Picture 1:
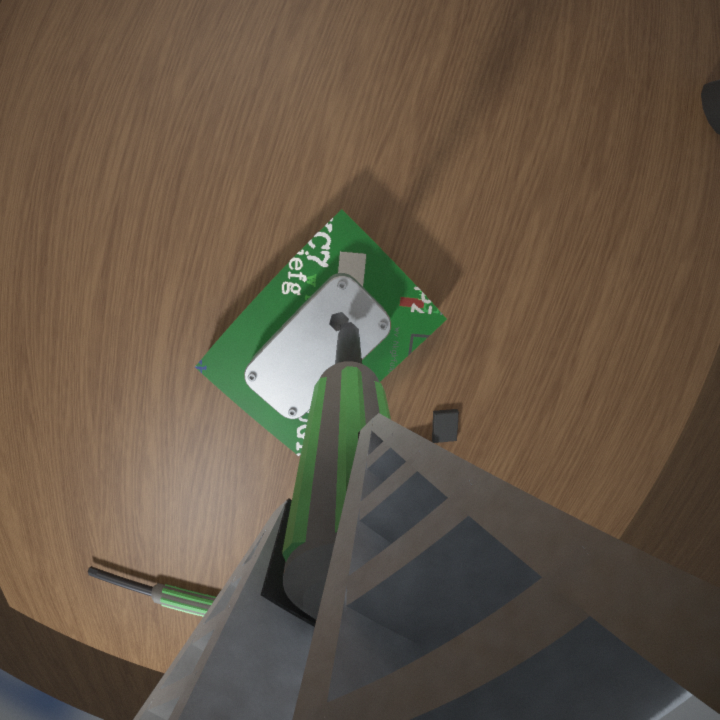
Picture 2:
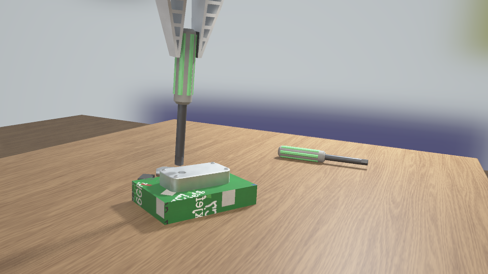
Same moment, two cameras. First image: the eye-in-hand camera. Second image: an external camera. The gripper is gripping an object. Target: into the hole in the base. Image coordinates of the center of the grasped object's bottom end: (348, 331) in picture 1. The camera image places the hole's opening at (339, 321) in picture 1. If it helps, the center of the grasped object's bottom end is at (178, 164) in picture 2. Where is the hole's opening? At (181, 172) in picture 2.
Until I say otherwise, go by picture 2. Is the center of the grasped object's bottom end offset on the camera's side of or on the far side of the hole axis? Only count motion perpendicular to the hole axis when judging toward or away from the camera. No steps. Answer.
Far side
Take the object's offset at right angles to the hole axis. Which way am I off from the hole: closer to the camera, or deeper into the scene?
Deeper into the scene.
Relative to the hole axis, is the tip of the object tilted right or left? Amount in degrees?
Left, 2 degrees
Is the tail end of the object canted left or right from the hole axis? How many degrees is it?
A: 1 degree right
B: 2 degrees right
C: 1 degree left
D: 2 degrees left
B
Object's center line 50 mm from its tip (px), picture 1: (348, 369)
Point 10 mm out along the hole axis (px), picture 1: (339, 326)
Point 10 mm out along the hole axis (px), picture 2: (182, 163)
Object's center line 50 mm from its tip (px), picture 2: (181, 118)
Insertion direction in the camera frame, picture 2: [-0.05, 0.98, 0.20]
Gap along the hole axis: 0.7 cm
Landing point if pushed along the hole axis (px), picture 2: (178, 171)
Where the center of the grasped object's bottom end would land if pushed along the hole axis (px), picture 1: (348, 327)
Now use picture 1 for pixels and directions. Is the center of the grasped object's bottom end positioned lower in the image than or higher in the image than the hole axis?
Lower
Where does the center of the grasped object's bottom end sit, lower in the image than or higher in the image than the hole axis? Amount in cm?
Lower, 0.3 cm
